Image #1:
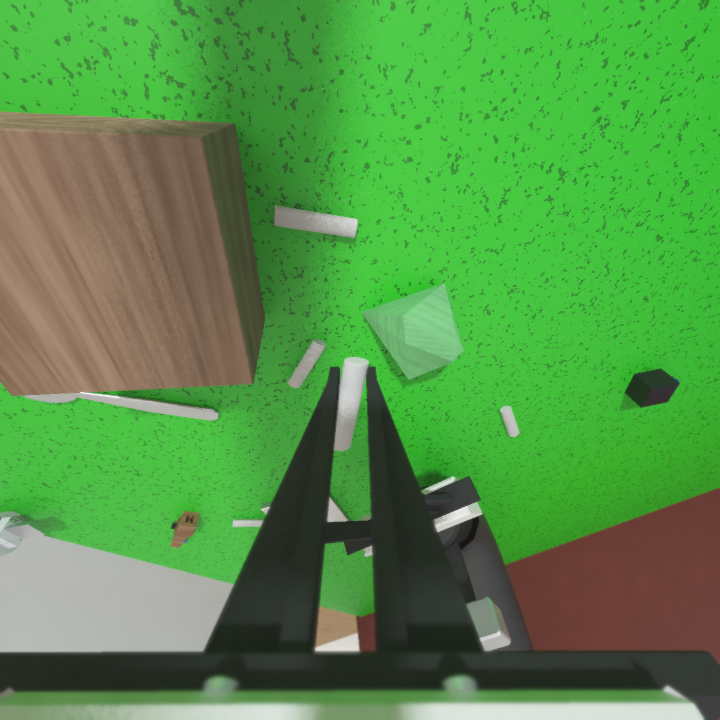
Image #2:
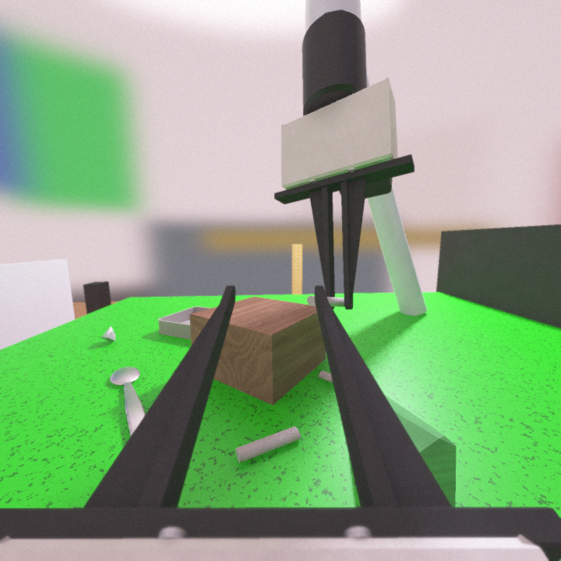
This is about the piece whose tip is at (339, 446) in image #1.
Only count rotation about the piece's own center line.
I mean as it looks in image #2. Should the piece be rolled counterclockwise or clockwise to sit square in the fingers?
Counterclockwise

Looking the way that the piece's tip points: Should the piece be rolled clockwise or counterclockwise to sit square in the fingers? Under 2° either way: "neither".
Clockwise

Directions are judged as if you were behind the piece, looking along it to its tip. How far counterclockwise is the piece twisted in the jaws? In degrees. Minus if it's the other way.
16.3

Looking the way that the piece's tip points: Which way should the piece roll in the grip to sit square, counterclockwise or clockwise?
Clockwise
